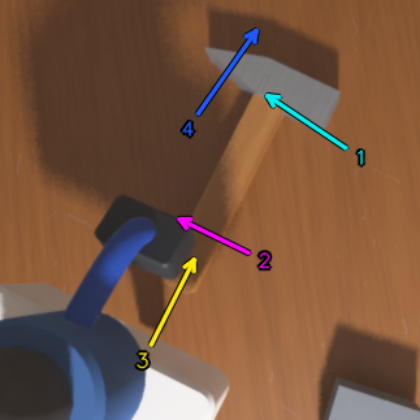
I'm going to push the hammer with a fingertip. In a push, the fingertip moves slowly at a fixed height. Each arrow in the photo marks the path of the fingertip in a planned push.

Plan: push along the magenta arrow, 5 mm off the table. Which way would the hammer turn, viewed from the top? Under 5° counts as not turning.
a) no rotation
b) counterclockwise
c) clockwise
c
